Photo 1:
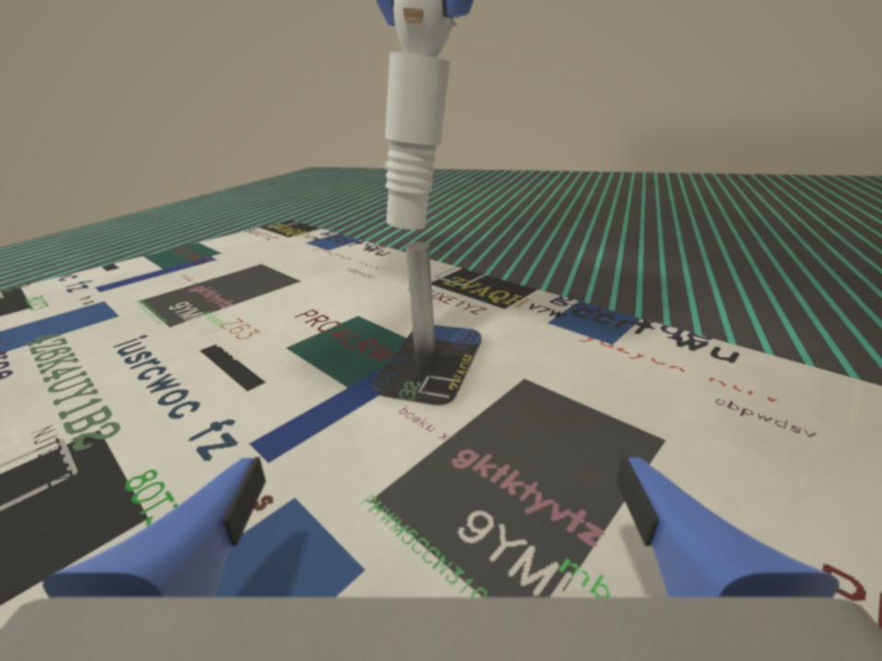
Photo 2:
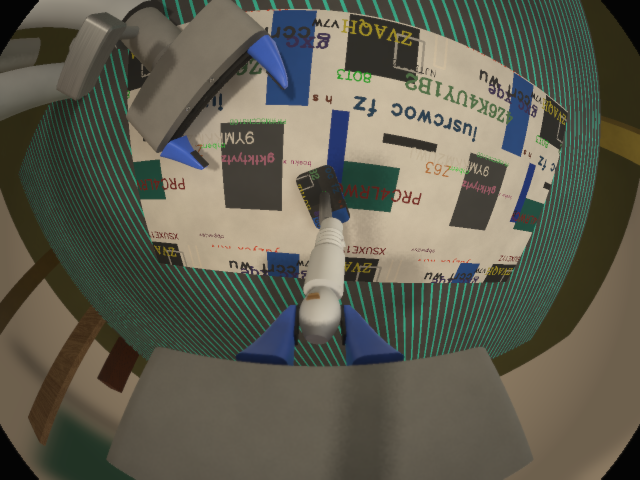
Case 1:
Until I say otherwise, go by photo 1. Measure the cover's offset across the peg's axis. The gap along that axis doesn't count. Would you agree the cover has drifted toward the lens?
No
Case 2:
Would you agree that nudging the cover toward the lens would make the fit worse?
No
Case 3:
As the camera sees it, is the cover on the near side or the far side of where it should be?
the far side
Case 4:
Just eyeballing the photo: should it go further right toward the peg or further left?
It should go further right.
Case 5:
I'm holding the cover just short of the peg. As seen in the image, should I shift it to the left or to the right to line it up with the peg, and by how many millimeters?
To the right, 4.6 mm
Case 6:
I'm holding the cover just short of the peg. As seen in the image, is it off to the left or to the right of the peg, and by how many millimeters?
To the left, 4.6 mm
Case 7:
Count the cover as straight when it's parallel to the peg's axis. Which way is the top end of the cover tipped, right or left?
It's tipped right.
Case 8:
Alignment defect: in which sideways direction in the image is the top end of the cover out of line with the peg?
Right
